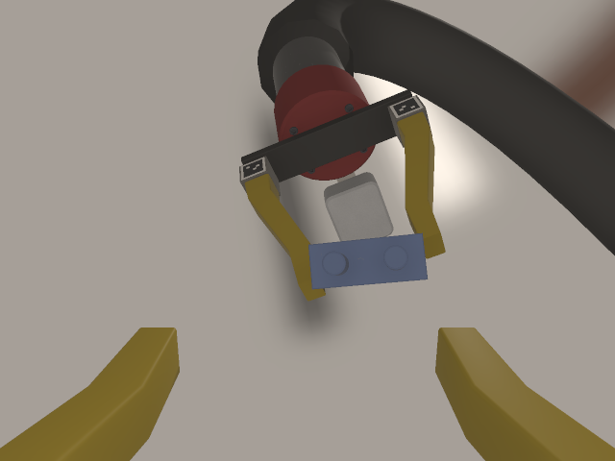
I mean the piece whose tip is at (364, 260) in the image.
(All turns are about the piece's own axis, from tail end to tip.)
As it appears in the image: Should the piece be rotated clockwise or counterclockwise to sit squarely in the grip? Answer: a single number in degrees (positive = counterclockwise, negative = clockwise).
15
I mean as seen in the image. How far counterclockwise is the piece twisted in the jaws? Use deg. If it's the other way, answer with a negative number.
-15
